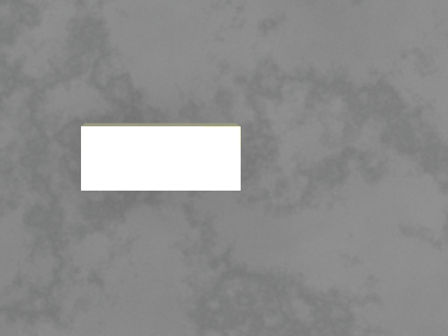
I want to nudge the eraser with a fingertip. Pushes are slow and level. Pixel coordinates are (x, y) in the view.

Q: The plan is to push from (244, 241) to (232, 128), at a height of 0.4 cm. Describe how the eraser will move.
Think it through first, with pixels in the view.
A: In the view, it goes mostly up.
The center of mass is at (160, 155).
The push's line passes right of the center of mass.
Pushing up, right of the center of mass, turns it counterclockwise.
Answer: It slides, and turns counterclockwise by about 40° (seen from above).
